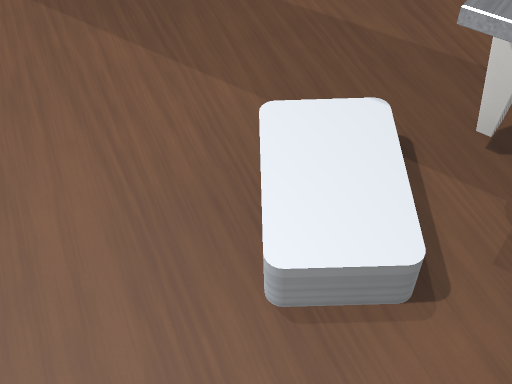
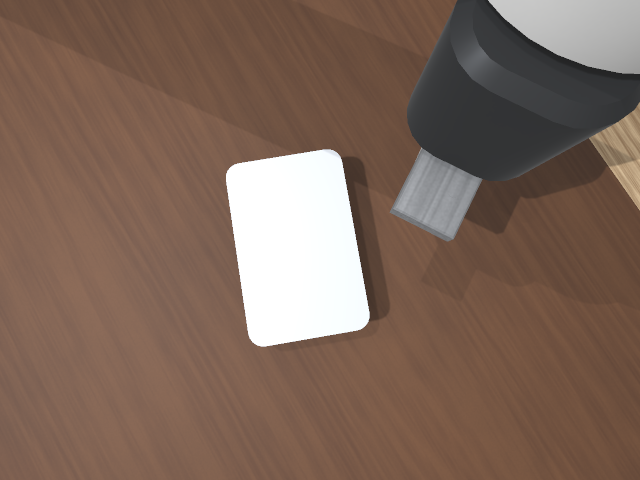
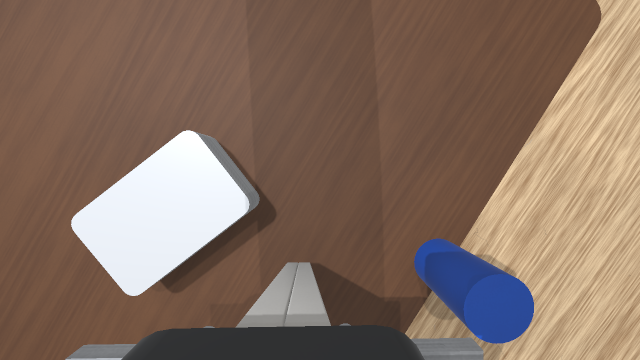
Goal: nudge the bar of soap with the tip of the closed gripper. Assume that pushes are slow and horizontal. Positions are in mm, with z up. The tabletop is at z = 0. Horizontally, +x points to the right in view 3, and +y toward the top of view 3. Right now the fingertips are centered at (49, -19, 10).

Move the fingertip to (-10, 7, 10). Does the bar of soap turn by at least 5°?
No.
